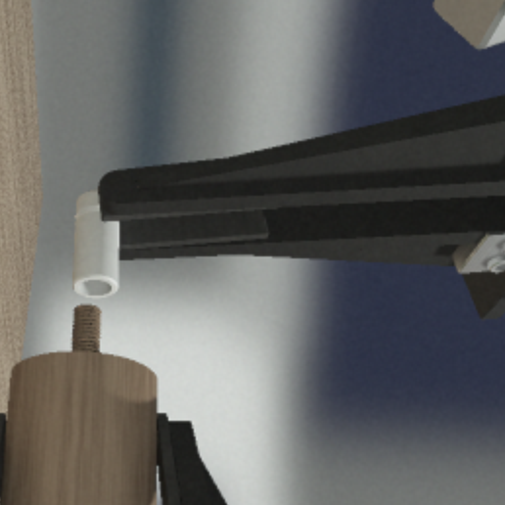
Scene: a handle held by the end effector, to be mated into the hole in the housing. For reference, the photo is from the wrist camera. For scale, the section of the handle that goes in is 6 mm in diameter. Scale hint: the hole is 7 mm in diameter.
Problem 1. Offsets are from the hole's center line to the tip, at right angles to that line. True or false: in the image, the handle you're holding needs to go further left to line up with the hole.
False
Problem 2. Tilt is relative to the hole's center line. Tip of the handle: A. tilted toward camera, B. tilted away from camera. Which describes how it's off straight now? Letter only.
A
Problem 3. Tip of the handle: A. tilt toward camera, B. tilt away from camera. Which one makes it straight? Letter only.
B
